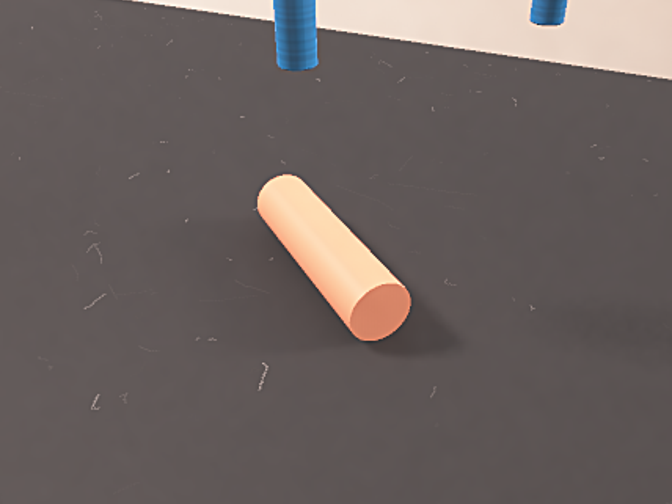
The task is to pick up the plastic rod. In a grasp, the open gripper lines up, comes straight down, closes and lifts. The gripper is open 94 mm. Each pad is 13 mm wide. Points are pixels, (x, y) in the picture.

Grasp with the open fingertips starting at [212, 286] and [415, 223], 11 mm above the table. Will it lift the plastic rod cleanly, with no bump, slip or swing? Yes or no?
Yes
